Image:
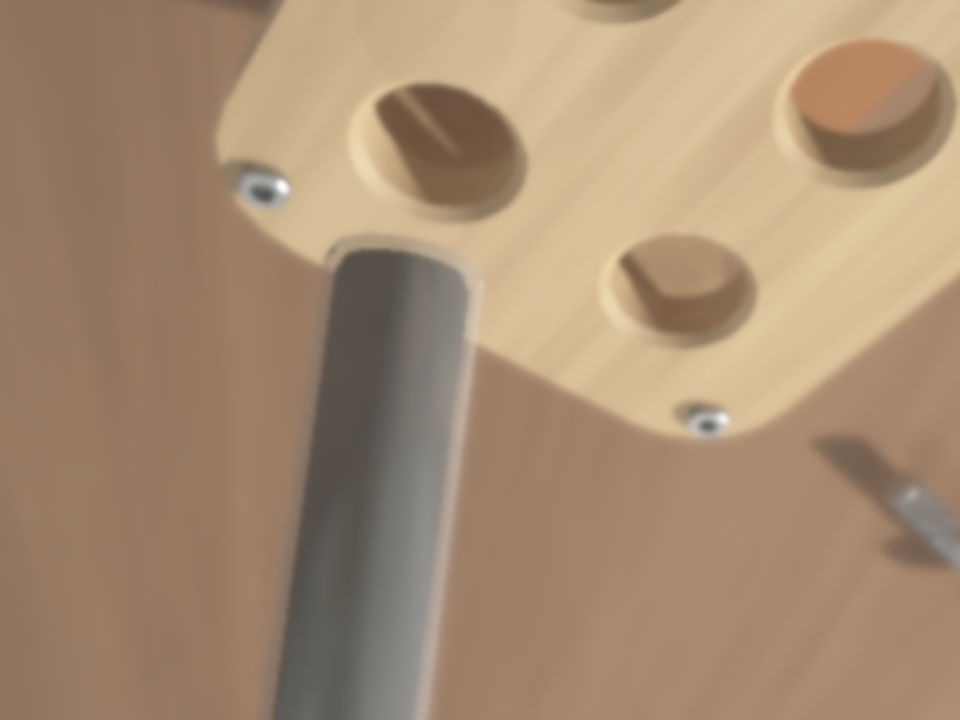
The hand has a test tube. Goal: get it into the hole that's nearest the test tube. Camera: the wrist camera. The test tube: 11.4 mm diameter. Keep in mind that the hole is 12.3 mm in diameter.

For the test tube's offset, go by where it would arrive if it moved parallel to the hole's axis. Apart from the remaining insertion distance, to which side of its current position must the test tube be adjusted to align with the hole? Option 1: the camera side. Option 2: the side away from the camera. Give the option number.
2
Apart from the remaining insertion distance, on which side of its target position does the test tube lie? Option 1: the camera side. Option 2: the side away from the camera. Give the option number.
1
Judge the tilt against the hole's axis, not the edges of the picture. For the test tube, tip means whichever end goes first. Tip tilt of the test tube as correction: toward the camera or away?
As correction, the tip should be tilted 28.1° away from the camera.
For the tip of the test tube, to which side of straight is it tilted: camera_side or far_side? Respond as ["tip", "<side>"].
["tip", "camera_side"]
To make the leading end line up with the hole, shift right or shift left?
Right
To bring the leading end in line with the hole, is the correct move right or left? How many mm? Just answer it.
1 mm right
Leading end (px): (406, 259)
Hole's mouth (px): (438, 155)
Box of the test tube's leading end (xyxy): [334, 233, 476, 283]
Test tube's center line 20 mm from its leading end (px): (369, 526)
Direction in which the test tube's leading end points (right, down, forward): [0.11, -0.99, 0.11]
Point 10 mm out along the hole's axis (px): (422, 241)
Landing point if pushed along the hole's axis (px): (430, 138)
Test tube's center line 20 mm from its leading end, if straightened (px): (363, 472)
